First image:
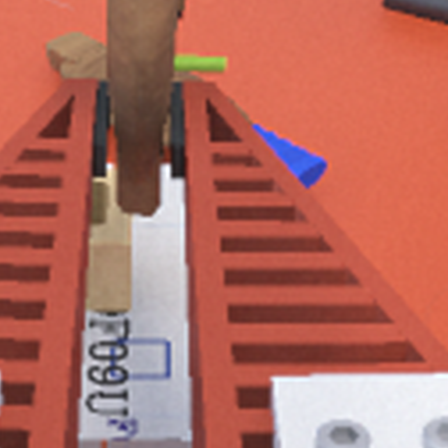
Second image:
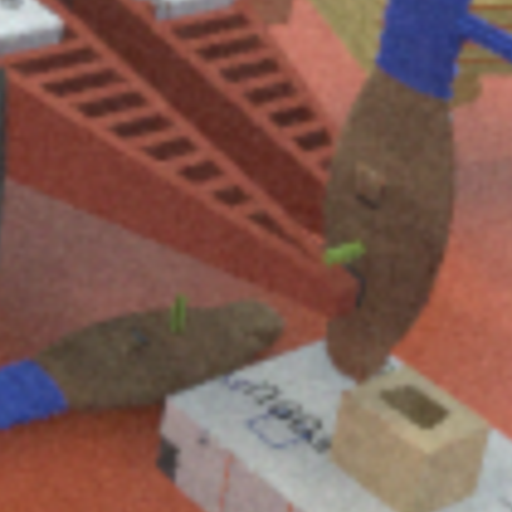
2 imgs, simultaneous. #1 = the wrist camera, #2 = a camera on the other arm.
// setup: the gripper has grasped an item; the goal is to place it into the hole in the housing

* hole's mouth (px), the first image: (82, 202)
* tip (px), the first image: (137, 202)
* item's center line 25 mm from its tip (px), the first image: (141, 36)
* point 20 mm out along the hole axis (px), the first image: (80, 78)
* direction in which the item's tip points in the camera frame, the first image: [-0.06, 0.85, 0.52]
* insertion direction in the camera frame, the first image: [-0.06, 0.85, 0.52]
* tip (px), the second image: (354, 370)
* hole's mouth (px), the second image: (416, 405)
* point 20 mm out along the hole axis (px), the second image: (441, 287)
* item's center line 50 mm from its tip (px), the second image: (417, 56)
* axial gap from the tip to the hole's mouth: 4.9 mm
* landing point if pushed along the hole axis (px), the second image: (349, 399)
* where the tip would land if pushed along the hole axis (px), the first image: (137, 231)
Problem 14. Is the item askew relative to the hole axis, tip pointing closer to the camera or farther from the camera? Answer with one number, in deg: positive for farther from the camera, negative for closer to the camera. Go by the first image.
0
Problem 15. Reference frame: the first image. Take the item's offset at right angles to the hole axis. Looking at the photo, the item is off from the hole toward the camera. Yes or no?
Yes
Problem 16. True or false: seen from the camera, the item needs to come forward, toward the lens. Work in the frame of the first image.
False
